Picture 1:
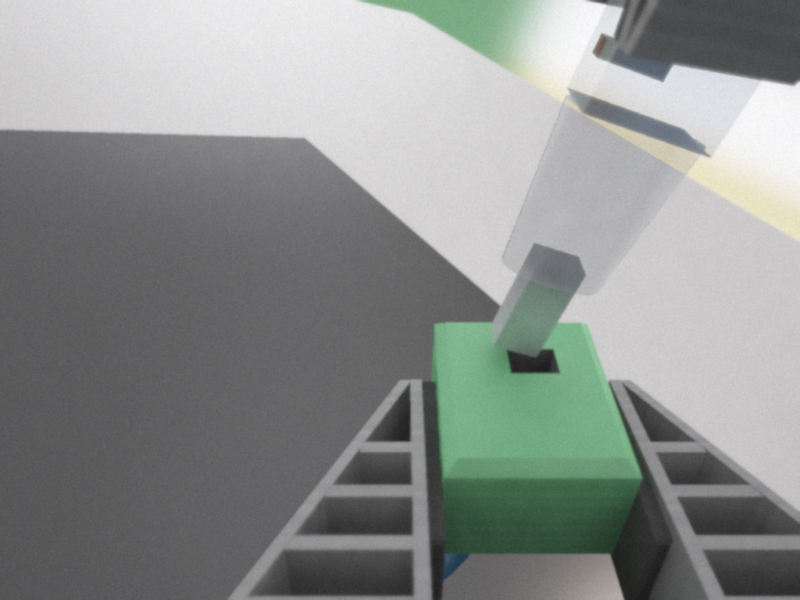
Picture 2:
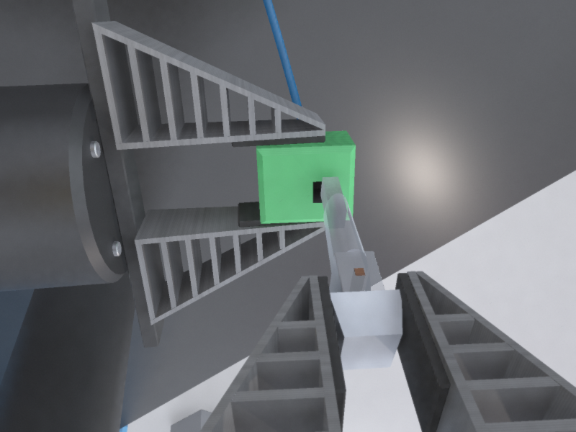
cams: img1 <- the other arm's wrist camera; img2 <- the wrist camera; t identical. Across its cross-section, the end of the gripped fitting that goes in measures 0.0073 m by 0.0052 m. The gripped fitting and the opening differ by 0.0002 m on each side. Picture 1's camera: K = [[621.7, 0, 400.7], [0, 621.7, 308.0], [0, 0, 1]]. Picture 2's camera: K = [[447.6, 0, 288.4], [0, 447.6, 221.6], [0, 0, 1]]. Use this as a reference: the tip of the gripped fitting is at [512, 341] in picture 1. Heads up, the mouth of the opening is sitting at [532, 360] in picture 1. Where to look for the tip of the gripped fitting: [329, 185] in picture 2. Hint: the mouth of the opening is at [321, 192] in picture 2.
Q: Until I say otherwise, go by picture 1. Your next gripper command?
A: Swing the gripped fitting's tail end 16.8° to the left and 7.0° toward the viewer, pivoting on its leading end. Turn it 2.1° anticlockwise, as seen from its tail end. Shift the gripped fitting 3.6 mm to the right and 1.5 mm toward the viewer. Then guide it straight in.
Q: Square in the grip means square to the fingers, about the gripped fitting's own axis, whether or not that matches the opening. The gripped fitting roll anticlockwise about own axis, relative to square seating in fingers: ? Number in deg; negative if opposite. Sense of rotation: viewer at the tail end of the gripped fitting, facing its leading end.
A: -2.4
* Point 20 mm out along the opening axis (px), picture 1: [551, 256]
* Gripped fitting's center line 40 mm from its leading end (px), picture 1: [646, 104]
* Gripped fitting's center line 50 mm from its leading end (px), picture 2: [359, 312]
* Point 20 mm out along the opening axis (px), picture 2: [328, 217]
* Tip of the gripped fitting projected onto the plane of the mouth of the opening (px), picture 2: [328, 183]
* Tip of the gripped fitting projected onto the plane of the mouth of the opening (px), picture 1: [511, 350]
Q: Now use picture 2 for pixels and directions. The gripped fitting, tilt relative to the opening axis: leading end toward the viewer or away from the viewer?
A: Toward
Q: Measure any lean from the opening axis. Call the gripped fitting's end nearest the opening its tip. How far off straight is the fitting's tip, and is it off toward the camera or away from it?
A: 18.0°, toward the camera
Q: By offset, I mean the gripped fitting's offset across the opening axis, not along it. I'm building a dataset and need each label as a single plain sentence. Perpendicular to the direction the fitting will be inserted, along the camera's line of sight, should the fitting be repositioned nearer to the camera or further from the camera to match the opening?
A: It should be repositioned further from the camera.
